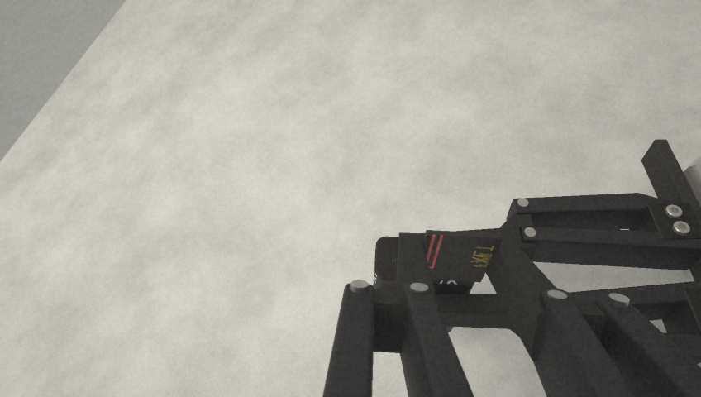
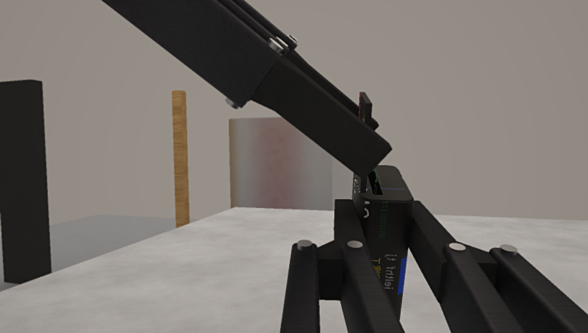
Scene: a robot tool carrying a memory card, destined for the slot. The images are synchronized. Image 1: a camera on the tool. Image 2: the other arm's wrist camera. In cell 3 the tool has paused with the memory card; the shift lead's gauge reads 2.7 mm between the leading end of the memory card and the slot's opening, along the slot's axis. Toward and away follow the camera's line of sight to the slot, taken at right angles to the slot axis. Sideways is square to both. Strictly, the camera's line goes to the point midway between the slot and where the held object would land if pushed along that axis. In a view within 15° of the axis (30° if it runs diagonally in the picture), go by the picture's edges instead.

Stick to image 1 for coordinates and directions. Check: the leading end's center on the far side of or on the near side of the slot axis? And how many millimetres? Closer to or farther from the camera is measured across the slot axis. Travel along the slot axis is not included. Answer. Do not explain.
4.0 mm to the near side

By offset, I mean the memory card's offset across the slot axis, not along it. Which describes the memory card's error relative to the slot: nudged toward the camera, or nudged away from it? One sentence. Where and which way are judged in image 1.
It's nudged toward the camera.

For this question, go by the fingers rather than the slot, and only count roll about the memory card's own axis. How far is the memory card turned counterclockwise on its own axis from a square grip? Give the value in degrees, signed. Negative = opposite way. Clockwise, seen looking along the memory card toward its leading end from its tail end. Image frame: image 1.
0

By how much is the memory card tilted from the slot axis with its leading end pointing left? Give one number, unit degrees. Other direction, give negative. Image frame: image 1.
0
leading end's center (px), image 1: (447, 278)
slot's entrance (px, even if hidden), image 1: (430, 265)
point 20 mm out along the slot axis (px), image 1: (438, 239)
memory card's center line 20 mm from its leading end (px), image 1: (457, 252)
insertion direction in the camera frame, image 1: [0.01, 0.58, 0.82]
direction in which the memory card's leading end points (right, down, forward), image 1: [0.01, 0.58, 0.82]
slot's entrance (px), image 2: (374, 181)
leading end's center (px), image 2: (360, 180)
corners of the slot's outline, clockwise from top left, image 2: (366, 170), (374, 171), (383, 195), (373, 194)
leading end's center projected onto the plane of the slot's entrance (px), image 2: (359, 187)
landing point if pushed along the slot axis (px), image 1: (446, 281)
